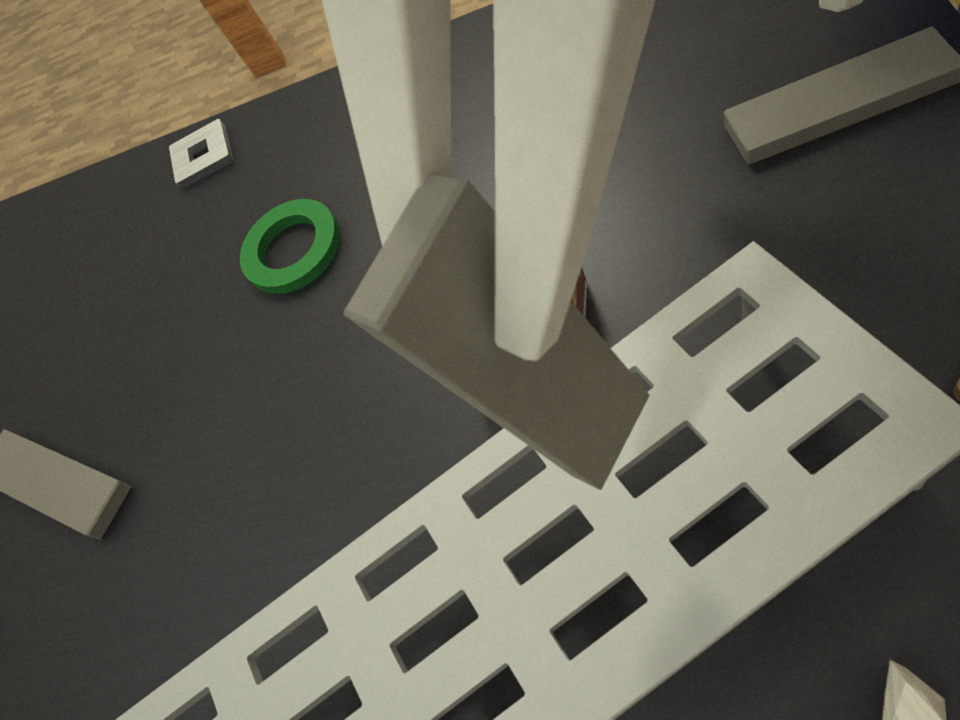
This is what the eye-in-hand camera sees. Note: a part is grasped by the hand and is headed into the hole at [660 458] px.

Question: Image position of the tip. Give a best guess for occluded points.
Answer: (611, 436)
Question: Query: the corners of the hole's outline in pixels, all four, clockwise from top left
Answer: (613, 473), (686, 419), (709, 443), (634, 499)
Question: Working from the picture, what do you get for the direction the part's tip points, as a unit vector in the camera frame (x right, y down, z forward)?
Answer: [0.49, 0.40, 0.77]
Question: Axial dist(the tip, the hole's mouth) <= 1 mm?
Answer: no
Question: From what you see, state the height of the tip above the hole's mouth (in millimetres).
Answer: 33.5 mm
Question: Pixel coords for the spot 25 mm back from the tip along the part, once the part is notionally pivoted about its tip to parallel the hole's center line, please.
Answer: (589, 383)
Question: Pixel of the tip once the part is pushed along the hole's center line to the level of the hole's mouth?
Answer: (632, 486)
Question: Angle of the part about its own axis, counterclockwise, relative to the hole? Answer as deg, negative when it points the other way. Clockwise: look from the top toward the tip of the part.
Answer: 24
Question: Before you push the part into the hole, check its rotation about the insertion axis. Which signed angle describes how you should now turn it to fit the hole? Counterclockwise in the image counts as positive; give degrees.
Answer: -24°
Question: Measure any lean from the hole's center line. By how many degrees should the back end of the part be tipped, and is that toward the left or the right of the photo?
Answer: 11°, toward the right.
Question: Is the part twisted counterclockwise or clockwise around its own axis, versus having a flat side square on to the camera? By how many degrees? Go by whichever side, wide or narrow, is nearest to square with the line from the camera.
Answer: counterclockwise, 17°
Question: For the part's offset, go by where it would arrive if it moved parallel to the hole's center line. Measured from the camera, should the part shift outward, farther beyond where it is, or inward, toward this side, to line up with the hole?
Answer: Outward
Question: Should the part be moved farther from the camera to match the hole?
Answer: Yes
